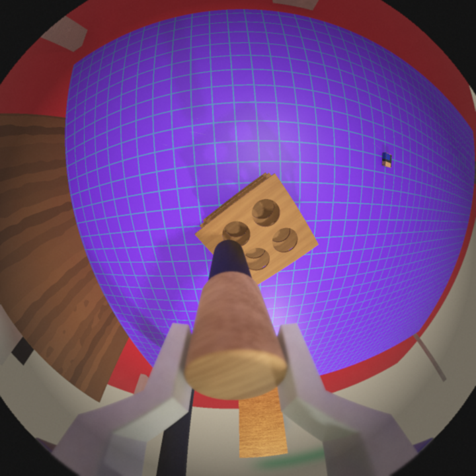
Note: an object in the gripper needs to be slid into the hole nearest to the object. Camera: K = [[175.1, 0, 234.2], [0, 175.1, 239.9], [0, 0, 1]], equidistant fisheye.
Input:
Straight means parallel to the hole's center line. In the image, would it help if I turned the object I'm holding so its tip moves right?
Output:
Yes
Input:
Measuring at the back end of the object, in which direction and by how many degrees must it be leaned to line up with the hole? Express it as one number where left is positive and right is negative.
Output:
+3°
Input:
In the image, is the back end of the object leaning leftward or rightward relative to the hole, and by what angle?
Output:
Rightward, 3°
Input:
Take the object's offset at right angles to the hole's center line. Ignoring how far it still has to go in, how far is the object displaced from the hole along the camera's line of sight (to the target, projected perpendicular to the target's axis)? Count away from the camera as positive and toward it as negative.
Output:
+6.5 mm
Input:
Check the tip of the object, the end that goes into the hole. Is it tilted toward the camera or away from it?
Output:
Away from it
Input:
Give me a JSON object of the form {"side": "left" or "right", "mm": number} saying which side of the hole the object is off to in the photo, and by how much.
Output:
{"side": "left", "mm": 6.4}
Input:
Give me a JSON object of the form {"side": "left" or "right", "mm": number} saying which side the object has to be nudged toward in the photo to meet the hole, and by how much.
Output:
{"side": "right", "mm": 6.4}
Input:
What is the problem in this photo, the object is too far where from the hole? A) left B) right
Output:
A
